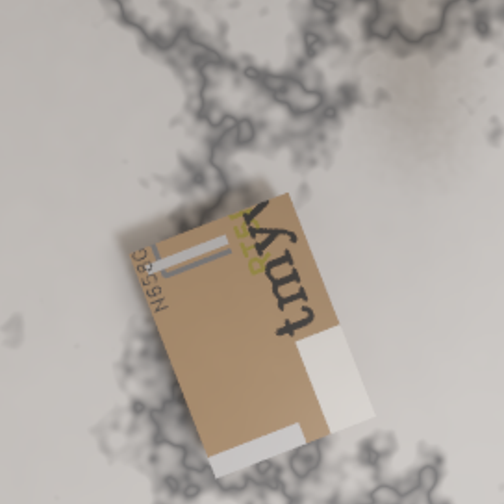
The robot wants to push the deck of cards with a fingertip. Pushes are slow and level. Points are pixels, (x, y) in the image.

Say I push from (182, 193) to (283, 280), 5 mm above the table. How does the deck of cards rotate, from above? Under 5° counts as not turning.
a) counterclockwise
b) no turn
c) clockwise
c
